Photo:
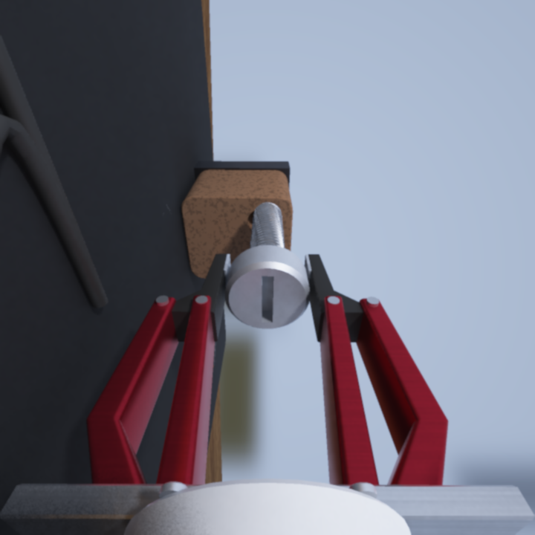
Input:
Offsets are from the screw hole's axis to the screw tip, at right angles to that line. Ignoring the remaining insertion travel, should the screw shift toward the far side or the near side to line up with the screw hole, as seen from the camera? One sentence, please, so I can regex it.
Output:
It should shift toward the far side.
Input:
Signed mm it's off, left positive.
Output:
-4.3 mm
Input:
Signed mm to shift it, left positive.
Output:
4.3 mm
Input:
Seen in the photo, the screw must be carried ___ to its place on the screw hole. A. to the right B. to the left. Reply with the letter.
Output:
B
